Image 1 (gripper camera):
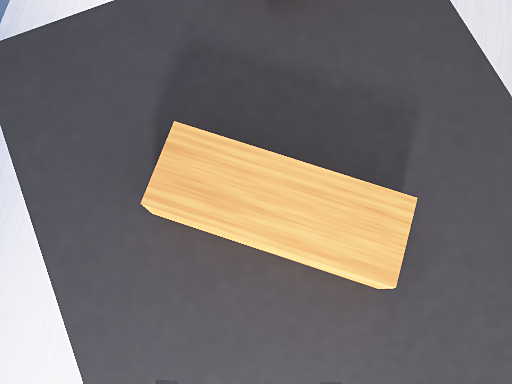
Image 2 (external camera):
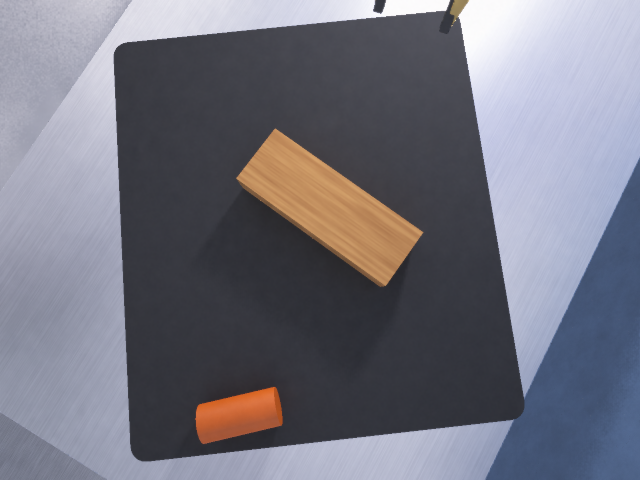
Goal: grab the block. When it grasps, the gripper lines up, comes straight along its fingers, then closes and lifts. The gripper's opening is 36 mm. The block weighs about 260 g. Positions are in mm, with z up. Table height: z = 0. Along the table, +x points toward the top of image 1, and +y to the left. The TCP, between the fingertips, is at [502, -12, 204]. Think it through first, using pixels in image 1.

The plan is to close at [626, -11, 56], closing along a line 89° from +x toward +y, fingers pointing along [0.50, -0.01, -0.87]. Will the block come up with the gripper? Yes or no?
Open fingertips: [221, 143] and [275, 144]
Their height above the table: 56 mm
Way in: clear.
Between the pads: nothing. They close 20 mm short of it.
Answer: No
